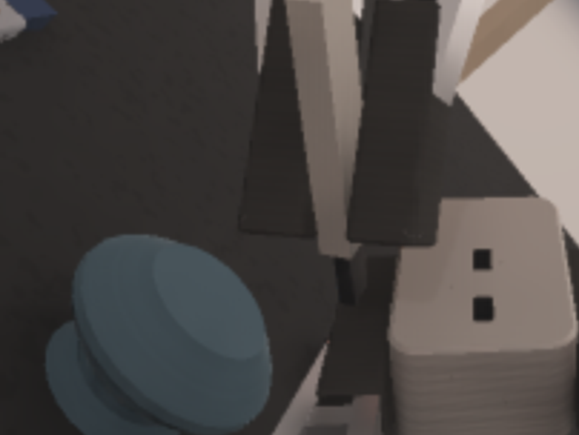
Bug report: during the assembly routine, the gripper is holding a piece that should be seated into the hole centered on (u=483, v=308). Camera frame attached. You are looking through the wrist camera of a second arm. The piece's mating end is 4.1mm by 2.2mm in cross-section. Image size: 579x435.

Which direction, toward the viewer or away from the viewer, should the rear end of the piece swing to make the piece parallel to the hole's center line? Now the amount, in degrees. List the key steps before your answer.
If it were straight, the piece would be seen about 50° from end-on
It's seen about 47° from end-on
Its rear end leans 50 - 47 = 3° toward the viewer, so its leading end points away from the viewer
Final answer: Away, 3 degrees

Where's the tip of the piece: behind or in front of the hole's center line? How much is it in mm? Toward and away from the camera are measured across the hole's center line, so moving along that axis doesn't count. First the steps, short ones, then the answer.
Leading end at (353, 293), hole at (483, 308)
Gap along the axis ≈ 0.8 mm
Pushed straight in, it lands at (354, 298)
Its miss has a component of 24.0 px away from the viewer
Scale that way ≈ 5.52 px/mm
Offset = 24.0 / 5.52 = 4.3 mm
Final answer: Behind, 4.3 mm
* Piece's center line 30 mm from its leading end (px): (329, 84)
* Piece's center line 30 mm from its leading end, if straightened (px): (331, 78)
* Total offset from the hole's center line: 16.3 mm
